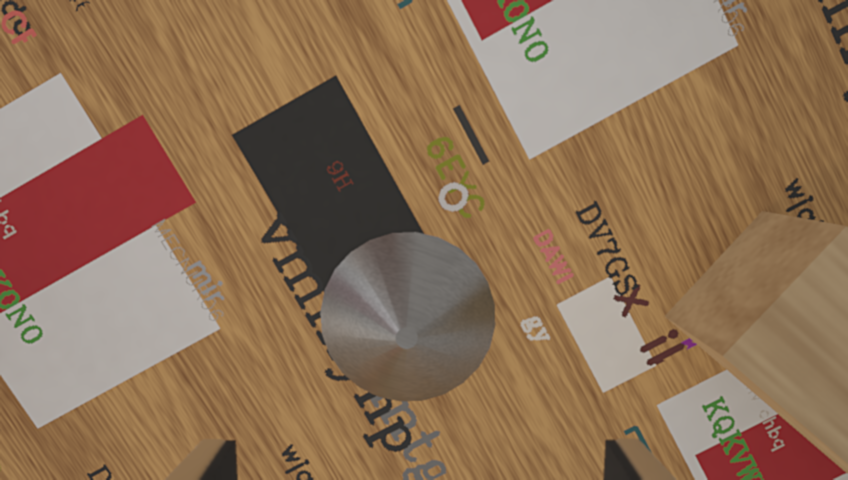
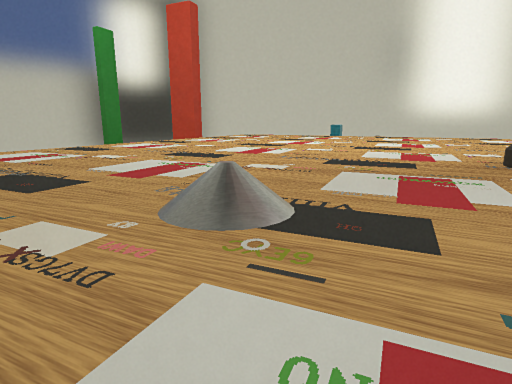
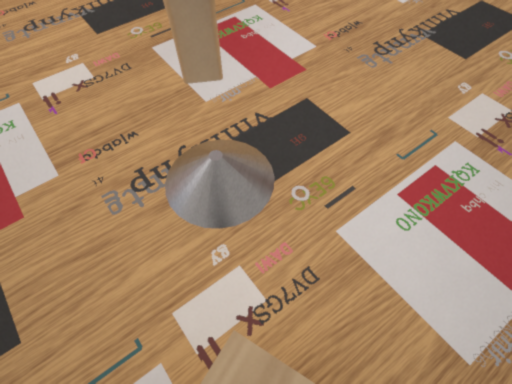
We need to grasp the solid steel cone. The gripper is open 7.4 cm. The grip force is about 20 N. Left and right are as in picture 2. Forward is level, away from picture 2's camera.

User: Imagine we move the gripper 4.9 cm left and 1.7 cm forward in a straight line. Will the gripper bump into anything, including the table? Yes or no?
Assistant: No
